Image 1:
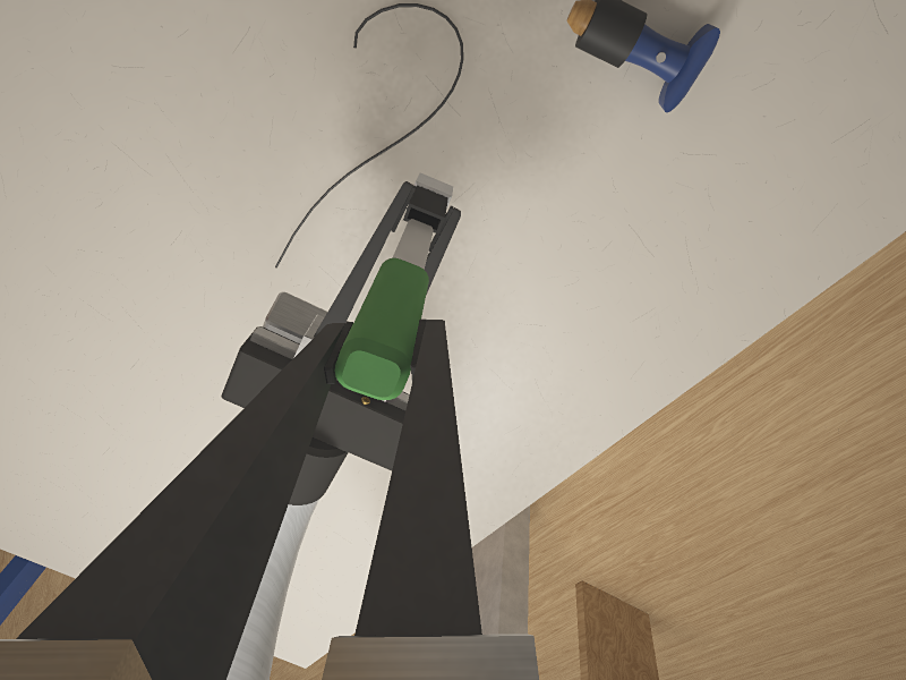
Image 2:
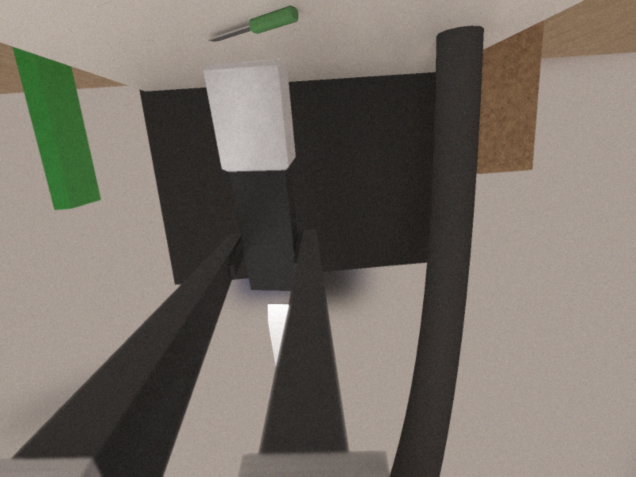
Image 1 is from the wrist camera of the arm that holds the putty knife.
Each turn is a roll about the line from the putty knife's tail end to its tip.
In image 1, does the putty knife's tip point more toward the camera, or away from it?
away

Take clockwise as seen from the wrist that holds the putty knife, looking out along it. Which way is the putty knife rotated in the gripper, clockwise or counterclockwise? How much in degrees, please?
clockwise, 25 degrees

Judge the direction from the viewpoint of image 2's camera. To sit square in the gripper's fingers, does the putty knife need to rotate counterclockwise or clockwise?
clockwise
